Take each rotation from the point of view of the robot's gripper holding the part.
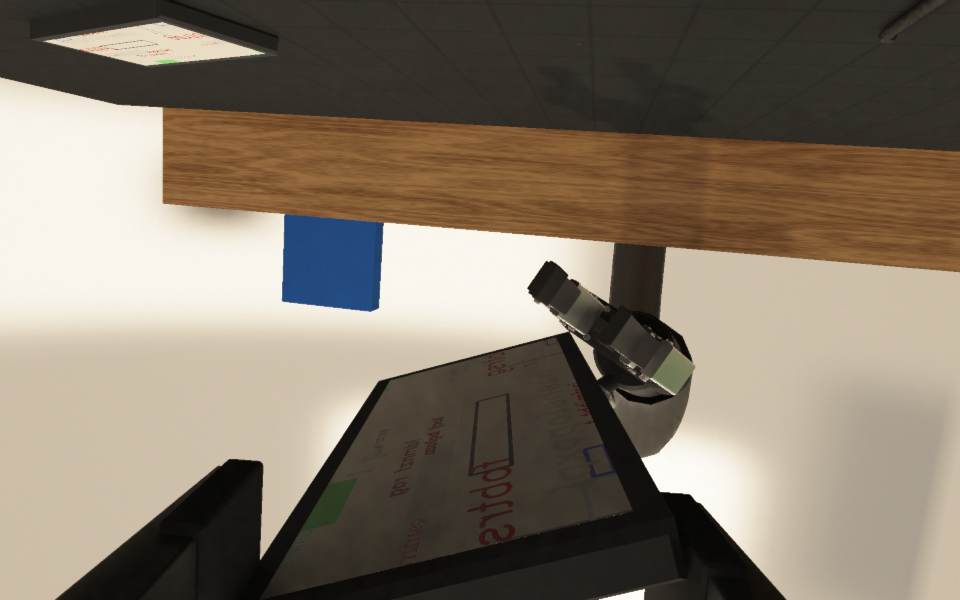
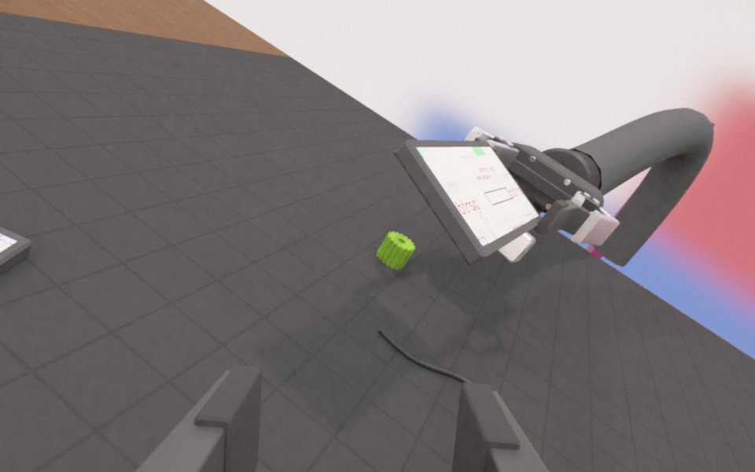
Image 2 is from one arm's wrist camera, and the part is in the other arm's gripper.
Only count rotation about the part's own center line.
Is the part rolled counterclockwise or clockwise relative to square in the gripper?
counterclockwise
